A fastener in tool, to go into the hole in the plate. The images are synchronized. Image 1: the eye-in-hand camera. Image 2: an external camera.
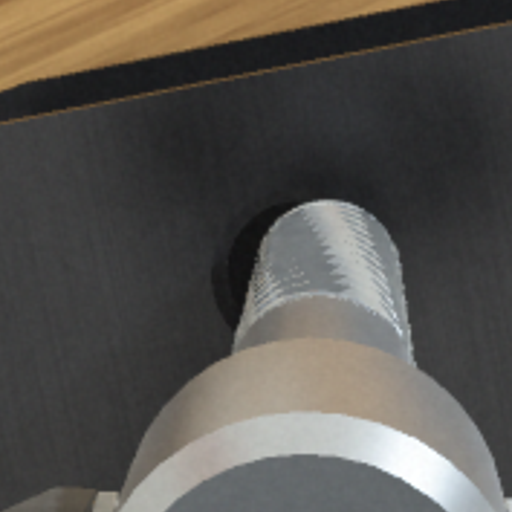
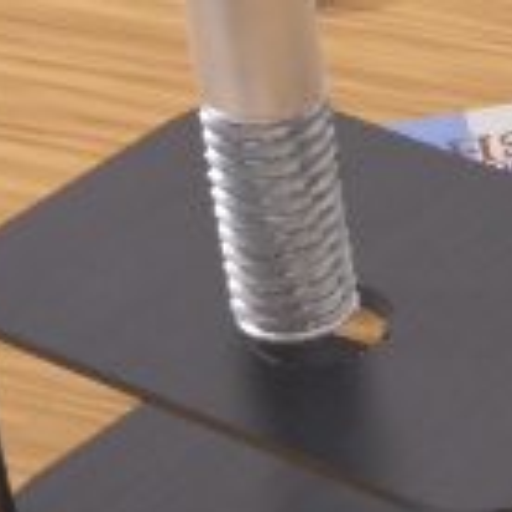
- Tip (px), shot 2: (295, 310)
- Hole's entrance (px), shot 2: (319, 323)
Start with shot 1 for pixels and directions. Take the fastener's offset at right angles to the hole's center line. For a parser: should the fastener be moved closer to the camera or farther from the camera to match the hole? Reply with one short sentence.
It should be moved farther from the camera.
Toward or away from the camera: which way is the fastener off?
Toward the camera
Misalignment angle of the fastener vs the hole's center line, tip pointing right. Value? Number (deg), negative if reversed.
1
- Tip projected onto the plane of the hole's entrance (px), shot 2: (297, 317)
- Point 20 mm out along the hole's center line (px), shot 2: (301, 210)
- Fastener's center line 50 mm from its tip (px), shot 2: (251, 19)
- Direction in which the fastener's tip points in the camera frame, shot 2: [0.03, 0.72, 0.69]
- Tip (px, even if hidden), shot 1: (327, 268)
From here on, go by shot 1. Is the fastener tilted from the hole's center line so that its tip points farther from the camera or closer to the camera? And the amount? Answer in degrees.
0 deg
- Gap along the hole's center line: 0.13 cm
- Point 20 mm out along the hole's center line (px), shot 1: (295, 329)
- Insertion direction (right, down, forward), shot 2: [0.05, 0.73, 0.68]
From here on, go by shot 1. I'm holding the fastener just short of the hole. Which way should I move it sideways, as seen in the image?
Left.
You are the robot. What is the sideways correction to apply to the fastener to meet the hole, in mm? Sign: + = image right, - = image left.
-3.8 mm
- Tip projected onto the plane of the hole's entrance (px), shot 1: (327, 265)
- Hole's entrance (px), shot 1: (299, 275)
